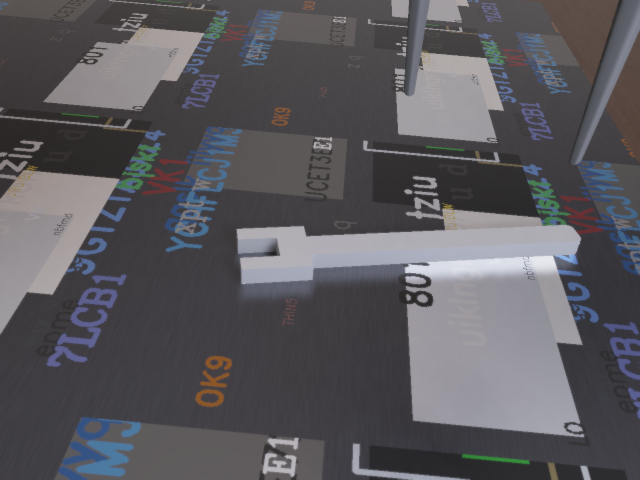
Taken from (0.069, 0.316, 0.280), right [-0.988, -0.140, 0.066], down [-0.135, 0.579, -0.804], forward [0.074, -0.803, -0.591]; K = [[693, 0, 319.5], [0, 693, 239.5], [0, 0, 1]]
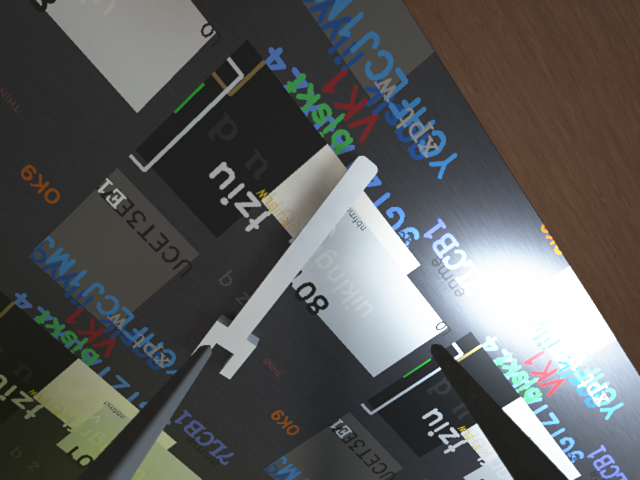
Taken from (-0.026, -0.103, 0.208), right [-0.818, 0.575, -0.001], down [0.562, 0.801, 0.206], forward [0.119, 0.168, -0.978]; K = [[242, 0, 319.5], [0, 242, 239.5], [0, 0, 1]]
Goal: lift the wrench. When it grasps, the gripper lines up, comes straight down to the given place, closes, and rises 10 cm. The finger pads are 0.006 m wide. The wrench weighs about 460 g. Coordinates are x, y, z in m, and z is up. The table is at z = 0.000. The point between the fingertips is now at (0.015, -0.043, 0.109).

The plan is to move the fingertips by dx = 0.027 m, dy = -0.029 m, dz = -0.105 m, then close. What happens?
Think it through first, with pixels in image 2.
Open fingertips: (219, 264) and (334, 263)
Their height above the table: 0.004 m
Way in: clear.
The fingers overlap it by 0.008 m from their tips.
Width at the pads: 0.026 m
Once gripped, the pads press on it about 35° from head-on.
Weight: about 460 g
Center of mass: (277, 280), 0.019 m horizontally from the middle of where it's gripped
That's more twist than the pads can resist.
Answer: It swings in the fingers, since they grip too far from its center of mass.
